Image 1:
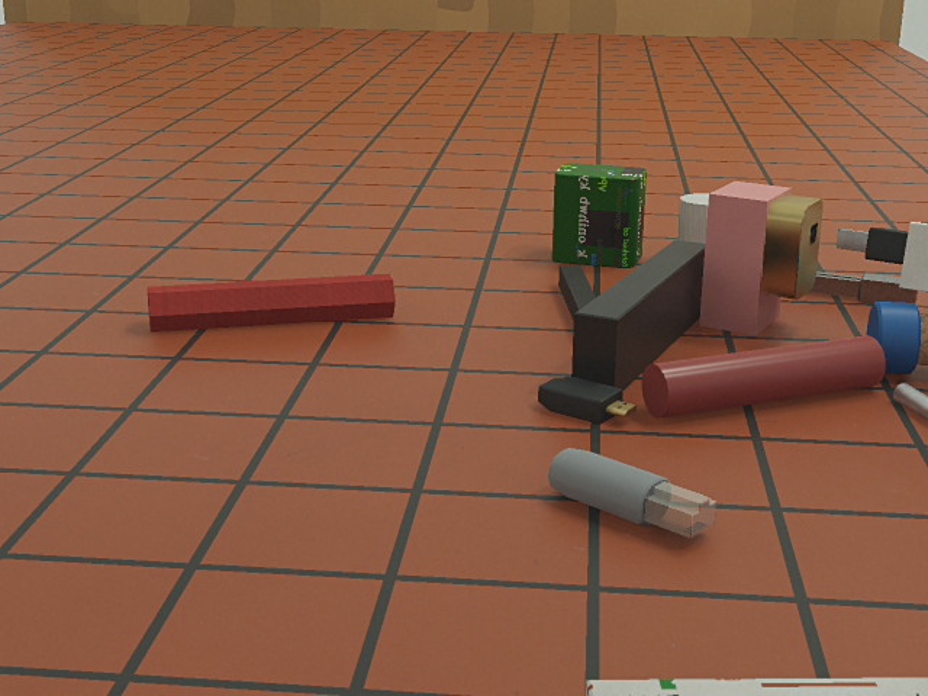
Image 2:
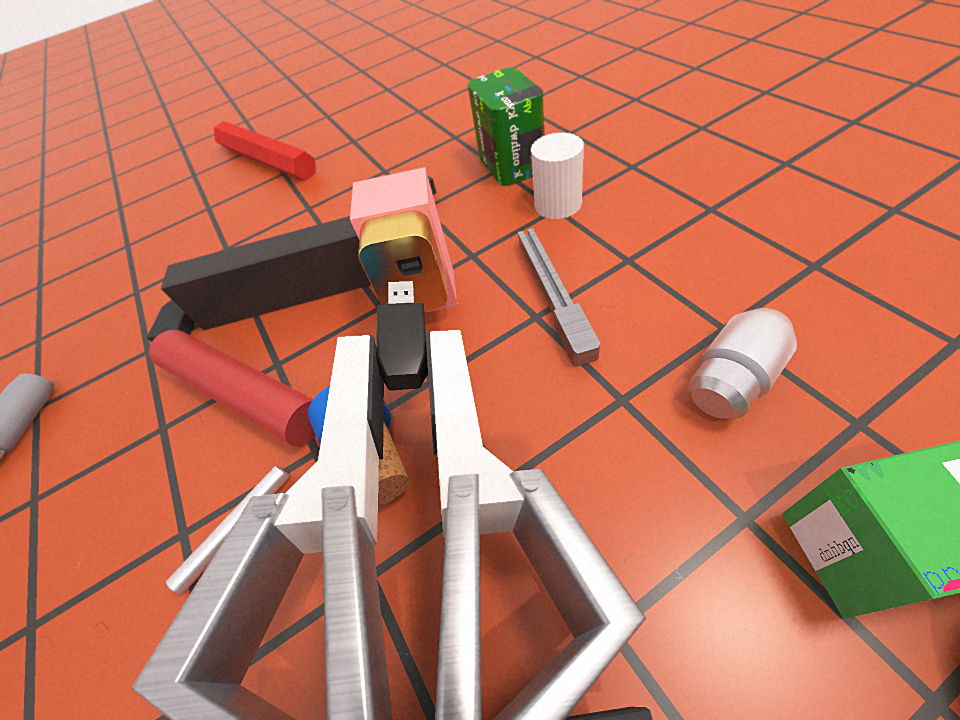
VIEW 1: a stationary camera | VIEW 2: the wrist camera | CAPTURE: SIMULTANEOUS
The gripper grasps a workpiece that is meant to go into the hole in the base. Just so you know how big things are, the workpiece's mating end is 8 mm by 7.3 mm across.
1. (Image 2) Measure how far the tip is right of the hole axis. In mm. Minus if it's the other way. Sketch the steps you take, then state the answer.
Tip at [401, 289], hole at [410, 266]
Gap along the axis ≈ 10.9 mm
Pushed straight in, it lands at [401, 267]
Its miss has a component of 9.5 px left
Scale that way ≈ 2.85 px/mm
Offset = 9.5 / 2.85 = 3.3 mm
Answer: -3.3

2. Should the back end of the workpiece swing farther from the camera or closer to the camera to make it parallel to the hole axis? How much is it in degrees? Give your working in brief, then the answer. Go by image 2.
Tip at [401, 289]
30 mm back along its center line: [403, 359]
If it were straight, that would be at [403, 359]
The difference has a component of 0.0 px farther from the camera
At about 2.02 px/mm, that's 0.0 / 2.02 = 0.0 mm
Its back end leans asin(0.0 / 30) = 0° that way
Answer: 0 deg

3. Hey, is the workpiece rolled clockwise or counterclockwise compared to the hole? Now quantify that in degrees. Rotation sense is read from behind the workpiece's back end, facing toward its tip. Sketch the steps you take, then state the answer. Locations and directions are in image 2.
Across its tip, its midline runs from [389, 289] to [413, 288]
Matched to the hole, that would run from [390, 291] to [412, 286]
So it's rolled about 12° clockwise
Answer: clockwise, 12 deg

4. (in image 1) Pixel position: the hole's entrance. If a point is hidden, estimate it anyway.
[813, 234]

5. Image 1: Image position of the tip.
[839, 238]

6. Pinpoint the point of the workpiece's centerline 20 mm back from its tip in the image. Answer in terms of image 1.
[892, 246]

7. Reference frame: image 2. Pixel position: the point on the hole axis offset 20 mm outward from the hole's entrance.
[412, 307]

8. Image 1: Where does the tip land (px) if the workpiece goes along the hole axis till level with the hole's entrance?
[811, 234]

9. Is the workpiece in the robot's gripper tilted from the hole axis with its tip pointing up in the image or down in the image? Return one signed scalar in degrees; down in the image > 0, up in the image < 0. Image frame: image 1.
0
